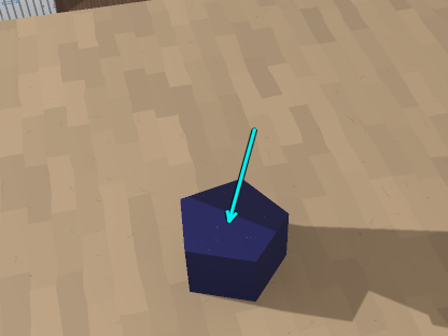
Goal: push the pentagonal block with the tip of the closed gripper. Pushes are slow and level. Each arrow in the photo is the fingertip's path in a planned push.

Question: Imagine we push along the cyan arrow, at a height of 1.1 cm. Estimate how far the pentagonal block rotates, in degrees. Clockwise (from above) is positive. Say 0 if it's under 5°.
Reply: 0
